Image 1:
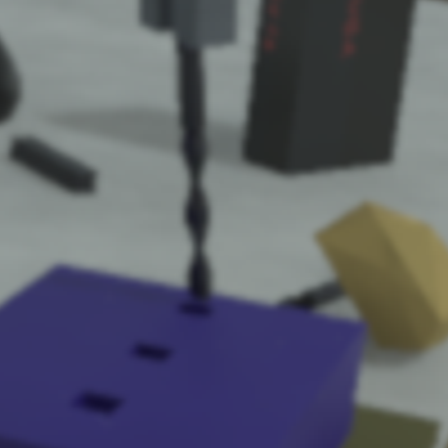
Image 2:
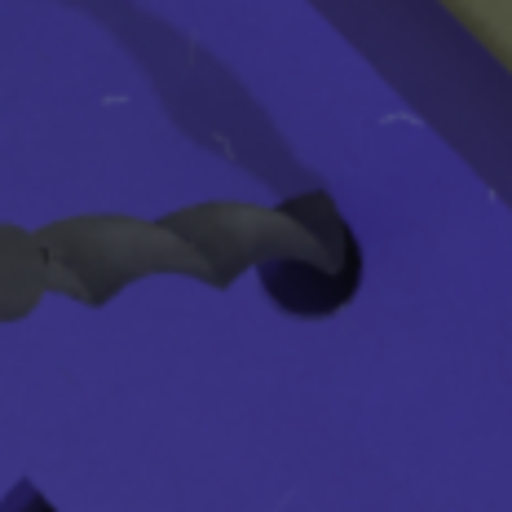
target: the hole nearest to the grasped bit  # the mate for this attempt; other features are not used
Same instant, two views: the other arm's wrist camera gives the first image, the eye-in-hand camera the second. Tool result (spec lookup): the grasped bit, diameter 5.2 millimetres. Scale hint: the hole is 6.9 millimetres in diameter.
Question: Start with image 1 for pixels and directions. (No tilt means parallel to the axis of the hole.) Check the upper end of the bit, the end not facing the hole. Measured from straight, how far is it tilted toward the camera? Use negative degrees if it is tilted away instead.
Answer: 3°
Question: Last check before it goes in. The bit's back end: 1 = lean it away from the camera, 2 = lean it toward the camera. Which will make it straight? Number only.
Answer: 1
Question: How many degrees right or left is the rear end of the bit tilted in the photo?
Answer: 8° left.
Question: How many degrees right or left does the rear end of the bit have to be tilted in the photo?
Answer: 8° right.
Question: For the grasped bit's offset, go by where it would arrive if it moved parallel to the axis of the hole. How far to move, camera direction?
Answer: 3 mm toward the camera.
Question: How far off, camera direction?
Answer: 3 mm too far from the camera.
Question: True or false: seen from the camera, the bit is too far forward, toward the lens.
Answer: False
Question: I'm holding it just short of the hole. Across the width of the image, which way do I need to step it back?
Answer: To the left.
